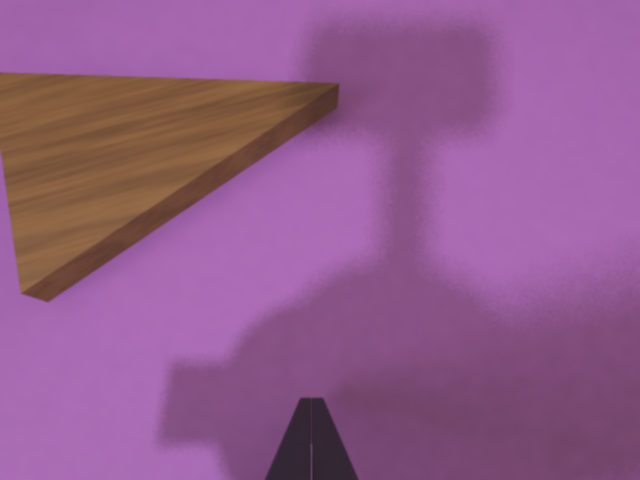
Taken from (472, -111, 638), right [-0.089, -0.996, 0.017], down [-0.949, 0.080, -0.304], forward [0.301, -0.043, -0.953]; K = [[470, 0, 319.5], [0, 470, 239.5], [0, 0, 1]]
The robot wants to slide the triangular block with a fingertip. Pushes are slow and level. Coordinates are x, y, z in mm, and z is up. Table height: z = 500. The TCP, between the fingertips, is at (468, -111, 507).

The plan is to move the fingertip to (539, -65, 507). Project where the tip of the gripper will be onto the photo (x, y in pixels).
(141, 174)

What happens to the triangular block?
It slides along with almost no turn.
